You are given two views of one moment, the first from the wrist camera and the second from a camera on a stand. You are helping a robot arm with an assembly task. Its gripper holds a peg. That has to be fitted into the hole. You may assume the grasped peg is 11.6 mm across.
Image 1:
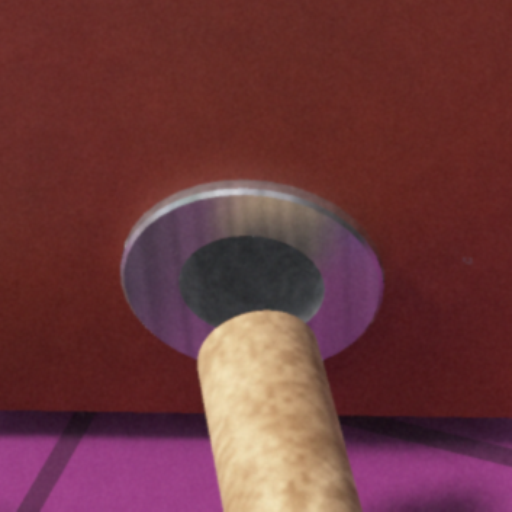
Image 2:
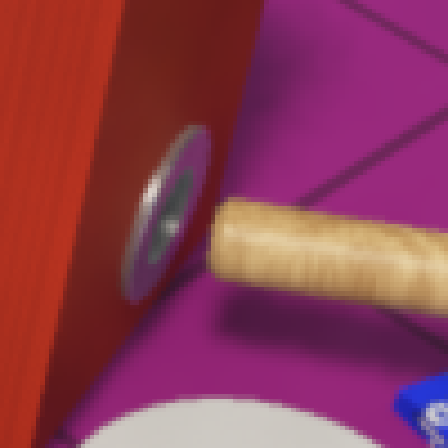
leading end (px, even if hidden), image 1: (255, 345)
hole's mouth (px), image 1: (251, 287)
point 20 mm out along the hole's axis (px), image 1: (231, 451)
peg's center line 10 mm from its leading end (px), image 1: (272, 420)
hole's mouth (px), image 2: (170, 216)
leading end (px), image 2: (213, 237)
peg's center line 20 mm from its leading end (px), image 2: (357, 261)
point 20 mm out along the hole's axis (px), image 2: (303, 268)
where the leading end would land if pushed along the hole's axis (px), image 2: (171, 220)
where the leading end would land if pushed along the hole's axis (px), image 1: (261, 297)

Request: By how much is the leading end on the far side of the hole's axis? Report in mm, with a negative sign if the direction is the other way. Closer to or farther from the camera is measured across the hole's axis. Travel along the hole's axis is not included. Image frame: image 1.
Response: 1.2

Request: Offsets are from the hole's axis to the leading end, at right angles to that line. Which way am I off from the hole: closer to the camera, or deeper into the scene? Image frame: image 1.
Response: Deeper into the scene.

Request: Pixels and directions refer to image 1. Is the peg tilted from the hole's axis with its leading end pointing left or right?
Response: left

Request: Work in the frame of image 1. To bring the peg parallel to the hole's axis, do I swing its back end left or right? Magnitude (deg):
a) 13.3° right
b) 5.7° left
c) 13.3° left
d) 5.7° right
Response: c

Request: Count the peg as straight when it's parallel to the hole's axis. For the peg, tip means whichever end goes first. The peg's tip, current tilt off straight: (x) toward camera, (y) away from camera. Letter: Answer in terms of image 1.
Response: y

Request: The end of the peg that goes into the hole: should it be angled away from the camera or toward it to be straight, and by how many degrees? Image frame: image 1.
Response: Toward the camera, 6.7°

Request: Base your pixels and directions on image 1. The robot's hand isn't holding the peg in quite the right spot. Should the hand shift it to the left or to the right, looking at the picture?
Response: It should shift it to the left.

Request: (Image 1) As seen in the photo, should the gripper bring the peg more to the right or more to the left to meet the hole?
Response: It should bring it more to the left.

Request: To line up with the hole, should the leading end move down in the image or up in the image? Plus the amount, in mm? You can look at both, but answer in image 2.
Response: 0.5 mm up

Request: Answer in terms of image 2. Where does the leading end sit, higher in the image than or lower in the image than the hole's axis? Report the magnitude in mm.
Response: 0.5 mm lower
